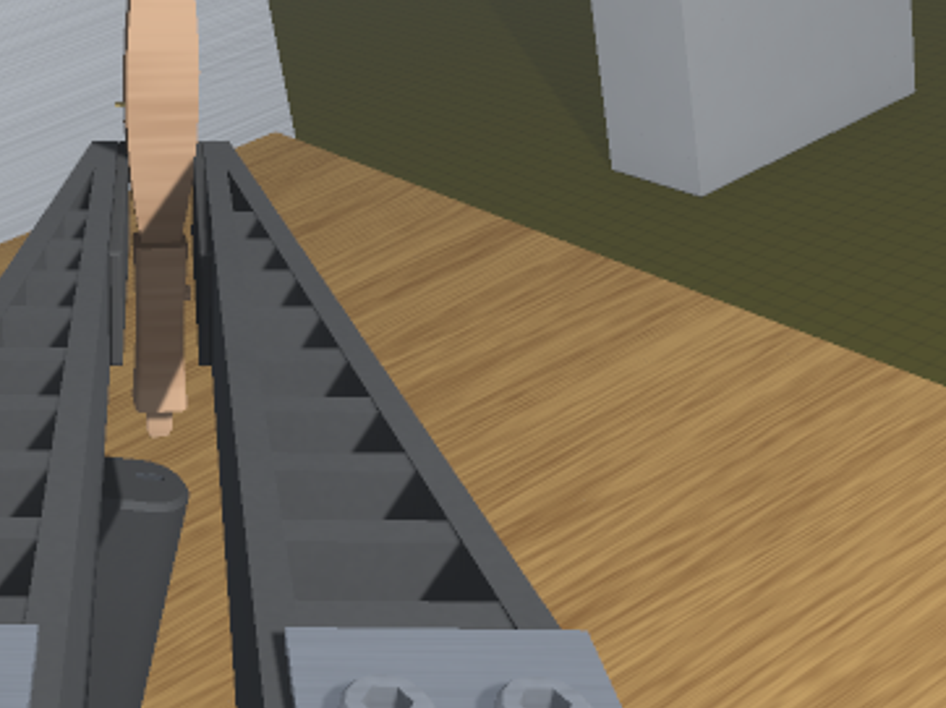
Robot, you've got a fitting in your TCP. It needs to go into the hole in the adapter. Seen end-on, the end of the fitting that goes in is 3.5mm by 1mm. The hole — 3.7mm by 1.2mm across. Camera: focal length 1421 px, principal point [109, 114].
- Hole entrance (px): [149, 476]
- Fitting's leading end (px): [159, 435]
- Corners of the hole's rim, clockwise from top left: [135, 472], [162, 475], [163, 480], [136, 477]
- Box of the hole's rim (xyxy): [135, 472, 163, 480]
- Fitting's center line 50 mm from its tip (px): [160, 75]
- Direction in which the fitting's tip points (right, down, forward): [0.01, 0.96, 0.28]
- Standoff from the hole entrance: 6.4 mm
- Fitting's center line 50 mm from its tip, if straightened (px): [235, 82]
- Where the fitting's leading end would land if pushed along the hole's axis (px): [150, 477]

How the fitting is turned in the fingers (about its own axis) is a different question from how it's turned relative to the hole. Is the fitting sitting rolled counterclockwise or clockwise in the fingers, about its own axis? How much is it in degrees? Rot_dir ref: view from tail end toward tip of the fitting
Hard to tell from this view: somewhere between 11.0 degrees clockwise and 34.0 degrees counterclockwise. I'd look again from closer, or from another side.

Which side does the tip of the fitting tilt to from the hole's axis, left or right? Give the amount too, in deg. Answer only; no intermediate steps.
Right, 10.7 degrees

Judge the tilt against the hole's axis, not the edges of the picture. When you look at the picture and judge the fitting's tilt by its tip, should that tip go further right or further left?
The tip should go further left.

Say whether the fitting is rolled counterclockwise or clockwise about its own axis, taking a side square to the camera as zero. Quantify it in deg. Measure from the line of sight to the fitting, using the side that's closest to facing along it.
Hard to tell from this view: probably between 4.0 degrees clockwise and 42.0 degrees counterclockwise. I'd look again from closer, or from another side.

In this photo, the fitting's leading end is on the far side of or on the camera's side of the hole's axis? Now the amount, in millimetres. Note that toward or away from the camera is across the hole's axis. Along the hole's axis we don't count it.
Camera's side, 0.1 mm

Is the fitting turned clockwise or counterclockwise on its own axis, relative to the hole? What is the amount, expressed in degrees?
Unclear from this view: somewhere between 7.0 degrees clockwise and 39.0 degrees counterclockwise. I'd look again from closer, or from another side.
